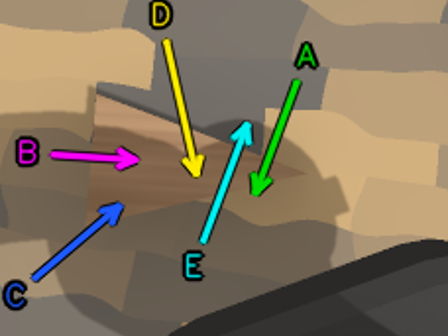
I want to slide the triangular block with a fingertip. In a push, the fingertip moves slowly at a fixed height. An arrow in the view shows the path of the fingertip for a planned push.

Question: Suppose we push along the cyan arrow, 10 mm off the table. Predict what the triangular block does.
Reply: It slides, and turns counterclockwise by about 40° (seen from above).
